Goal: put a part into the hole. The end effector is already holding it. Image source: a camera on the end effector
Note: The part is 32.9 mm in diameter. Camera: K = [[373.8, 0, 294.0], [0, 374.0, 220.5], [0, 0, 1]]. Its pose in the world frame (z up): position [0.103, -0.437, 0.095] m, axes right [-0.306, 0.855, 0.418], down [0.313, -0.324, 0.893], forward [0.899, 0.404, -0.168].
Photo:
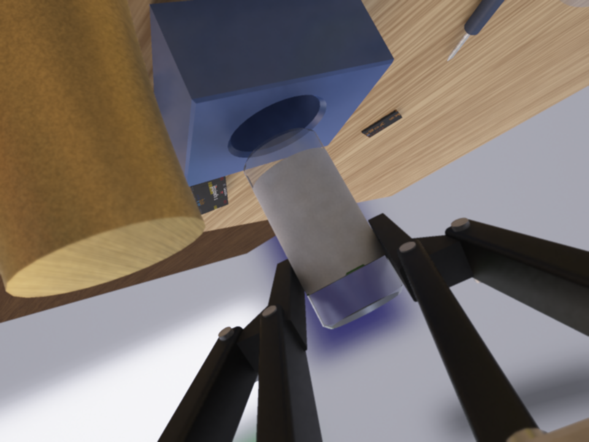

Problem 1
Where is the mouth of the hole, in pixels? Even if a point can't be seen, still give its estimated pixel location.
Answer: (278, 129)
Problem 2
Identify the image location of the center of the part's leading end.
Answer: (278, 150)
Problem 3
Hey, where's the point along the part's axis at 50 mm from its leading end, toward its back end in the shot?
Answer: (338, 260)
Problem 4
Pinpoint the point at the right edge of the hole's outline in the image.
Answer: (322, 107)
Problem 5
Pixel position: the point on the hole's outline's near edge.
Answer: (268, 108)
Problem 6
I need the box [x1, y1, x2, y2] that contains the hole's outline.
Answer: [232, 98, 322, 155]
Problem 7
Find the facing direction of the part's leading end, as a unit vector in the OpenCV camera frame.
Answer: [-0.46, -0.87, 0.20]
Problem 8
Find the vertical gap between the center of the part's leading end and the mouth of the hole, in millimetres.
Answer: 7 mm
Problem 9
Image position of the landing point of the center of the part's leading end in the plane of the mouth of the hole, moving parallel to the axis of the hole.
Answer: (271, 135)
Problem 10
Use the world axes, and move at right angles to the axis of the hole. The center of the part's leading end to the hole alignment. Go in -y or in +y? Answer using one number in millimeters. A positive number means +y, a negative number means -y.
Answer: 2
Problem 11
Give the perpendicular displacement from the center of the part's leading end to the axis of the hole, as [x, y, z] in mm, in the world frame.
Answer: [-4.1, 1.8, 0.0]
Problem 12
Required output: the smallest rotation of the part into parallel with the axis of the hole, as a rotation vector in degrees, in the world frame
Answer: [2, 3, 0]
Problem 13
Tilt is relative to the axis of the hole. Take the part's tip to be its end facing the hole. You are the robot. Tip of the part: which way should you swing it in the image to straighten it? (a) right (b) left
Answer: a
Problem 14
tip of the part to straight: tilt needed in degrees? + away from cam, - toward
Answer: -2°
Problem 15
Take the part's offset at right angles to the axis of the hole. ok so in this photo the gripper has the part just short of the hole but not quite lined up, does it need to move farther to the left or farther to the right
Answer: farther to the right
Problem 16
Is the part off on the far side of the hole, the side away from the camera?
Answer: Yes
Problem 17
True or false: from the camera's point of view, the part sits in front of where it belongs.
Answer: False
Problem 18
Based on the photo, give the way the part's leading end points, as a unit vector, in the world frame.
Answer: [0.05, -0.03, -1.00]
